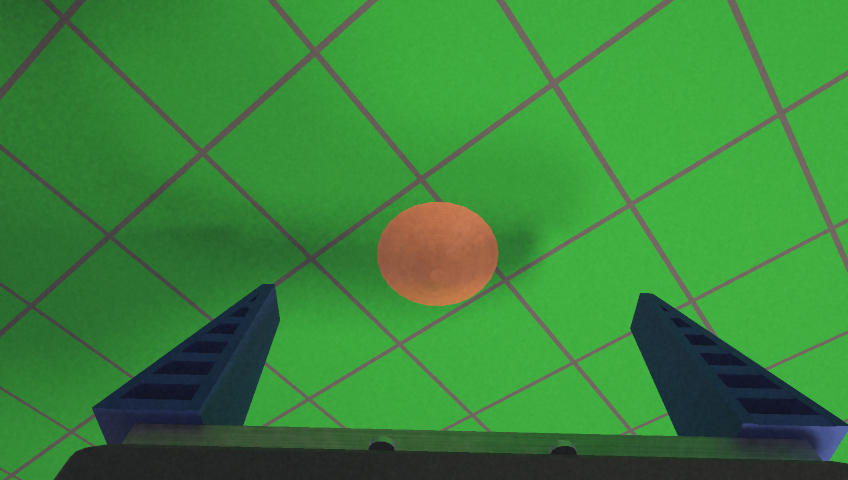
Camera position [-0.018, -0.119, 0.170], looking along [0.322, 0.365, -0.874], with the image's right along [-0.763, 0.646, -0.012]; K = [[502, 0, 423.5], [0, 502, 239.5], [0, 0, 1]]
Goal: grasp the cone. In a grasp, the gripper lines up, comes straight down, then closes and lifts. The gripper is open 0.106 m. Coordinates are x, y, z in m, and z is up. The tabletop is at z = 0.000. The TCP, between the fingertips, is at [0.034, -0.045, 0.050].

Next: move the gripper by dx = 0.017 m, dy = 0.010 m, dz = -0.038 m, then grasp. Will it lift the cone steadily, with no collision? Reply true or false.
false
